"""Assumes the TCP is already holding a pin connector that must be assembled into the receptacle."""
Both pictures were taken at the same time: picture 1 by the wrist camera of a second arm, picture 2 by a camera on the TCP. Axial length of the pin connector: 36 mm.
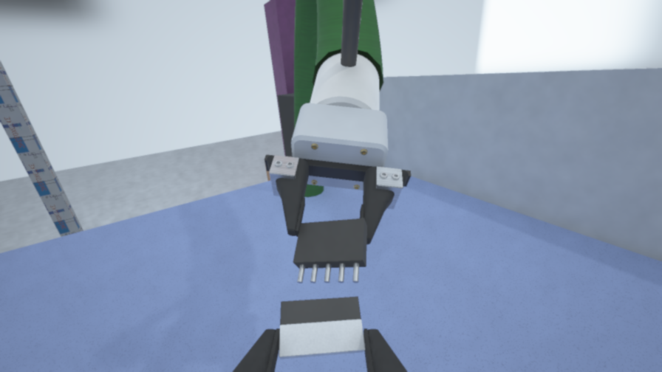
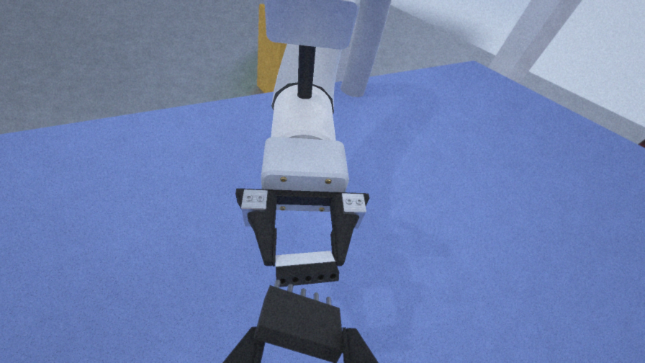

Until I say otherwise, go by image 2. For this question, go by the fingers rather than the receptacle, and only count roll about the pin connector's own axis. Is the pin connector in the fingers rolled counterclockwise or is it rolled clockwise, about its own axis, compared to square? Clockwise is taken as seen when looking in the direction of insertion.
Clockwise

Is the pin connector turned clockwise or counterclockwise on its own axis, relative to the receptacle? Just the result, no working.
Clockwise

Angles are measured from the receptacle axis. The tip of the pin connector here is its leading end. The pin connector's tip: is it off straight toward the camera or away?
Away, by 2°.

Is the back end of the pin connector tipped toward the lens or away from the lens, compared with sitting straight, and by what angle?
Toward the lens, 2°

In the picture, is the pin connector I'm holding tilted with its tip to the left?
No

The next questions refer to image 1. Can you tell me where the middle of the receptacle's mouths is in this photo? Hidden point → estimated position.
(319, 301)

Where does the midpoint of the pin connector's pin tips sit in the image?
(326, 282)

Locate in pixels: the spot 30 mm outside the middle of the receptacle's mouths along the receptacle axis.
(317, 247)

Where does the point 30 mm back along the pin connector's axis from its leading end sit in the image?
(332, 233)

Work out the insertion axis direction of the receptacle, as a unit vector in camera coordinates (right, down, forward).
[0.08, 0.78, -0.62]

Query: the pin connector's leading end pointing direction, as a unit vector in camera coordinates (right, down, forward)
[-0.10, 0.78, -0.62]

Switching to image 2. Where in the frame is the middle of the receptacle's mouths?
(308, 279)

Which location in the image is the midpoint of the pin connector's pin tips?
(303, 290)

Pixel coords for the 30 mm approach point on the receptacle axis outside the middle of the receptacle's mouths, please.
(316, 316)

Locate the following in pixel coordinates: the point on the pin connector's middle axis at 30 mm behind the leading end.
(300, 333)

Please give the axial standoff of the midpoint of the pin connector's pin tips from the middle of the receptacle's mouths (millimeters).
10 mm

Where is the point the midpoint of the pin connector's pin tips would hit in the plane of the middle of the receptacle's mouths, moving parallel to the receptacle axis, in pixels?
(301, 280)

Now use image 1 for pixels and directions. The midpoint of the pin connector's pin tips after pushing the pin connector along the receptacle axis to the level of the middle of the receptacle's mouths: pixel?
(328, 300)
